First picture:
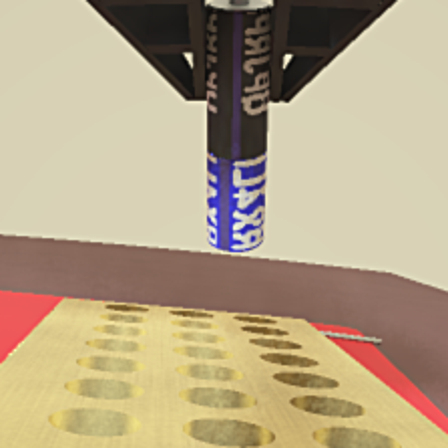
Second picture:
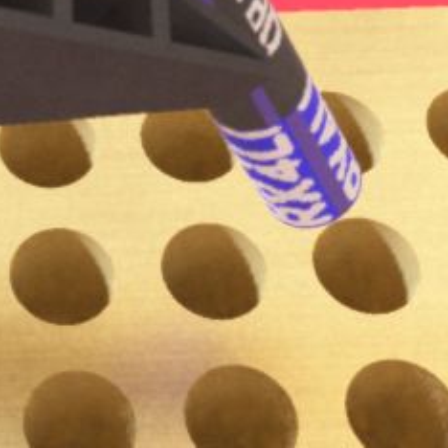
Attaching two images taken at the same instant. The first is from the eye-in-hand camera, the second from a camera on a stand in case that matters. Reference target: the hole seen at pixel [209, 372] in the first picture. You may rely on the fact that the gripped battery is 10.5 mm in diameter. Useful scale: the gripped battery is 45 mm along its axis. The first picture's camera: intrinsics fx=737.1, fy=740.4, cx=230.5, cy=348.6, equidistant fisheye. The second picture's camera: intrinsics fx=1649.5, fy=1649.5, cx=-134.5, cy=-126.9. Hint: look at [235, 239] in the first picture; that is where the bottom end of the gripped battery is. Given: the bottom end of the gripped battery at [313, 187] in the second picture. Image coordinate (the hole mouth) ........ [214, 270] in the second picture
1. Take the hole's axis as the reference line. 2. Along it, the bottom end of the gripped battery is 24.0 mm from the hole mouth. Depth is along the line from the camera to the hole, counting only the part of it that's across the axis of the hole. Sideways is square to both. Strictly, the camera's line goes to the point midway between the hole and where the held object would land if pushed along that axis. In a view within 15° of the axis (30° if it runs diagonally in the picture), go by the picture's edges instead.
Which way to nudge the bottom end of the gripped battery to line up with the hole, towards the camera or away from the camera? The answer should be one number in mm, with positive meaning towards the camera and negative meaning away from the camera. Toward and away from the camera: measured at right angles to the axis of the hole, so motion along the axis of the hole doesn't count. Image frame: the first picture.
6.9
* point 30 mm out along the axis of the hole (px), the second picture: [254, 136]
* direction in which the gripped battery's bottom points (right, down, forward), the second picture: [0.47, 0.65, 0.59]
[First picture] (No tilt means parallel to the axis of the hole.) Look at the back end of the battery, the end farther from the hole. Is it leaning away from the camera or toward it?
Toward it
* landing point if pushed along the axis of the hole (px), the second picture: [275, 290]
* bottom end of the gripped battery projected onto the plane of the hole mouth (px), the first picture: [222, 365]
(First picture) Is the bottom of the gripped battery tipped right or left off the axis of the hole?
right
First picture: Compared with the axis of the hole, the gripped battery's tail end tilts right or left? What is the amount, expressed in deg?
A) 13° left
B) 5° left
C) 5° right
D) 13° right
B
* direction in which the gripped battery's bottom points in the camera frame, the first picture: [-0.01, 0.79, 0.62]
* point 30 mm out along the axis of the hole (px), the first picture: [227, 205]
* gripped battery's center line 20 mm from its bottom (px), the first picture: [237, 139]
